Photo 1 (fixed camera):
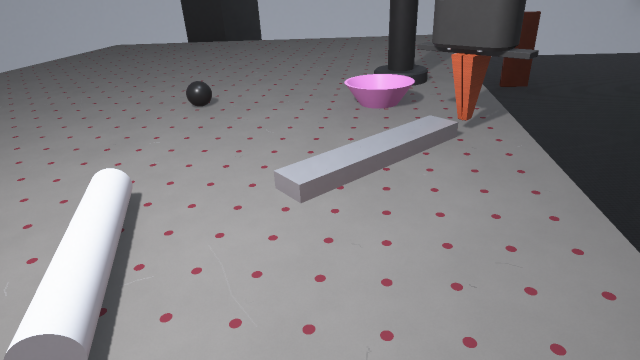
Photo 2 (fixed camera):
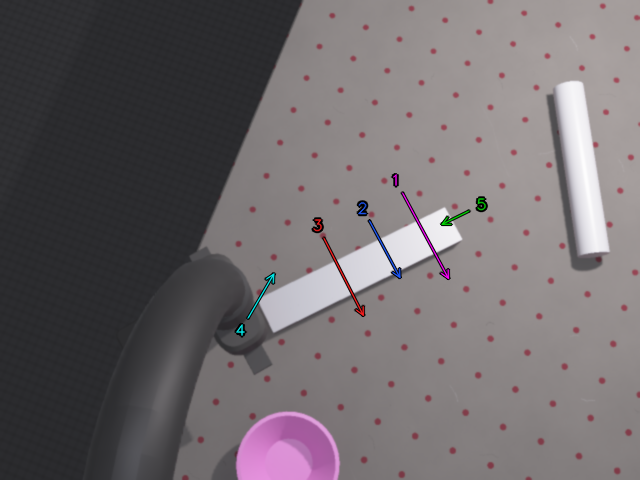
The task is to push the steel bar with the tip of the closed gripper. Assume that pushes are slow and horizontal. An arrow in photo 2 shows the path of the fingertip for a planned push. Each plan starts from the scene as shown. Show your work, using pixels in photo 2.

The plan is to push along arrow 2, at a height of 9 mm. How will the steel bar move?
Center of mass: (360, 270)
Path: (369, 220) to (399, 277)
Looking along the push, its line passes 32 mm left of the center of mass.
Pushing on the left turns it clockwise.
Answer: It slides, and turns clockwise by about 25° (seen from above).

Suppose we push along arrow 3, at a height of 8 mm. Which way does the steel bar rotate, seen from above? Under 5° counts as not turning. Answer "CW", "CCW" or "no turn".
Center of mass: (360, 270)
Path: (323, 238) to (363, 315)
Looking along the push, its line passes 18 mm right of the center of mass.
Pushing on the right turns it counterclockwise.
Answer: CCW
